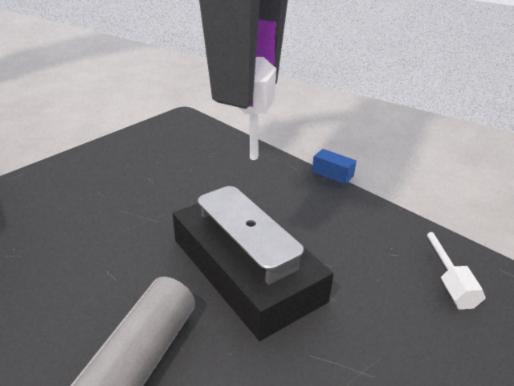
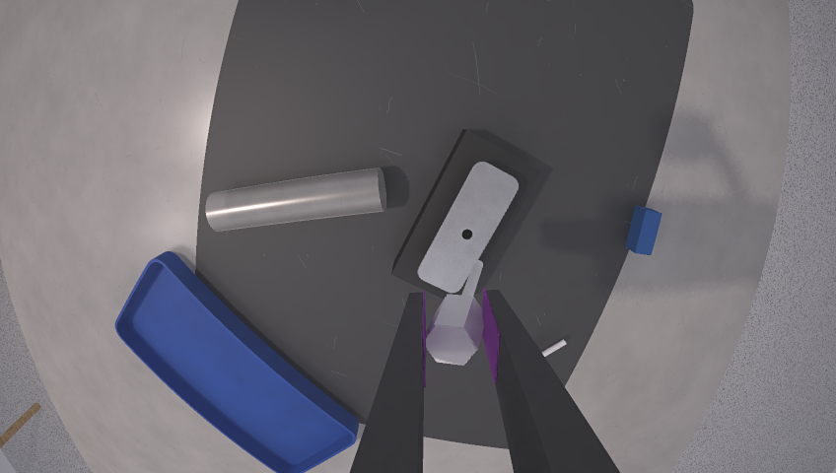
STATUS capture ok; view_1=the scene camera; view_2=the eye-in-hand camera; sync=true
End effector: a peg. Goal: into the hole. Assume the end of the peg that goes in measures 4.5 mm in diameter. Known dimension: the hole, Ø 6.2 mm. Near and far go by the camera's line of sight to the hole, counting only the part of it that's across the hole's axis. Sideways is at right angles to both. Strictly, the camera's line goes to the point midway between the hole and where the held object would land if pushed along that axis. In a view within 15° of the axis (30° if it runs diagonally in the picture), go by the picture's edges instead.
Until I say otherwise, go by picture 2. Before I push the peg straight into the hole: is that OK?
Not yet. Swing the peg's back end 18 degrees right, pivoting on its tip. Shift the peg 0.7 mm toward the camera. Then slide it straight in.
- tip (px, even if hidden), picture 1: (253, 157)
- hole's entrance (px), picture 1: (250, 223)
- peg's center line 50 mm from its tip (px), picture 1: (254, 83)
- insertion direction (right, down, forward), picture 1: [-0.02, 0.81, 0.58]
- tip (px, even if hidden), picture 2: (478, 264)
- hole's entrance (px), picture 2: (467, 234)
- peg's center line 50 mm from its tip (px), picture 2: (454, 331)
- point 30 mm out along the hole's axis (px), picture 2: (473, 252)
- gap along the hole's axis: 44.9 mm
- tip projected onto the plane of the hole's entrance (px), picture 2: (468, 235)
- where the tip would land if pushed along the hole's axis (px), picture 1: (252, 223)
